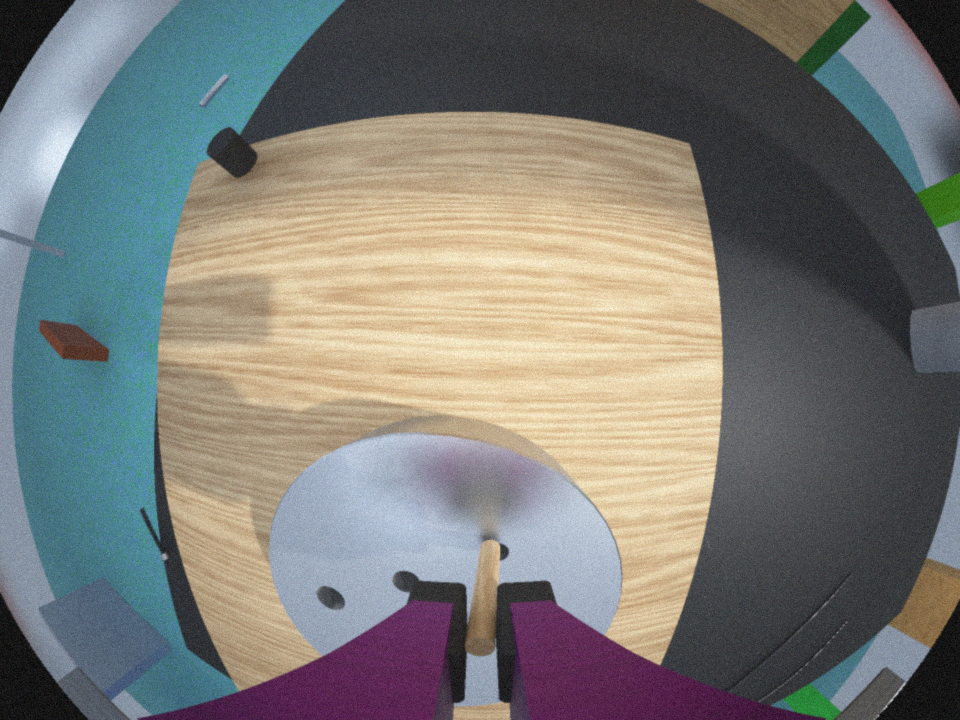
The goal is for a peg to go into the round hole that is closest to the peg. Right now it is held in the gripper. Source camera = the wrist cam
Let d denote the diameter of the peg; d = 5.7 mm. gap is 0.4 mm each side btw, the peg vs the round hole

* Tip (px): [490, 547]
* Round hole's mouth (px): [498, 552]
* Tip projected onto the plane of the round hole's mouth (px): [490, 543]
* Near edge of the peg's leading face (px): [489, 539]
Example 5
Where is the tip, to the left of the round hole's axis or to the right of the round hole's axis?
Left
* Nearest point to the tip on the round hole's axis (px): [498, 556]
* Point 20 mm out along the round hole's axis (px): [501, 591]
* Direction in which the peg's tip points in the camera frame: [0.07, 0.05, 1.00]
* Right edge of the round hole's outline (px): [509, 551]
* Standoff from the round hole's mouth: 2.6 mm
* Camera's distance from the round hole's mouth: 10.5 cm
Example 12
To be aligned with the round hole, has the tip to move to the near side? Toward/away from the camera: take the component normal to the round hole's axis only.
No
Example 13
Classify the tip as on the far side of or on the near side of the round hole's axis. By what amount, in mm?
3.2 mm to the near side
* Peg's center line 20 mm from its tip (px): [486, 587]
